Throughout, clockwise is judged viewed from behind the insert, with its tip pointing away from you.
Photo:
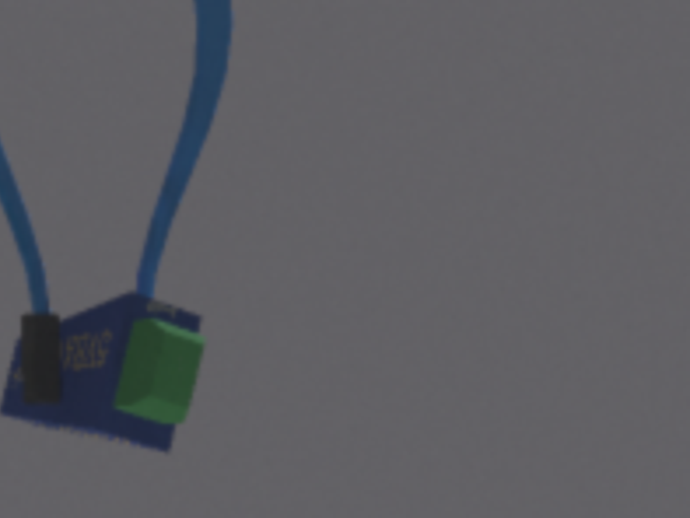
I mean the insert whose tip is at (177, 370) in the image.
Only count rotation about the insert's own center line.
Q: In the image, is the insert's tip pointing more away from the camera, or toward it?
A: Toward
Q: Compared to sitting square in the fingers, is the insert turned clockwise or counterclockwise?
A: Counterclockwise
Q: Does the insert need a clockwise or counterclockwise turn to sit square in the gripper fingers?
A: Clockwise
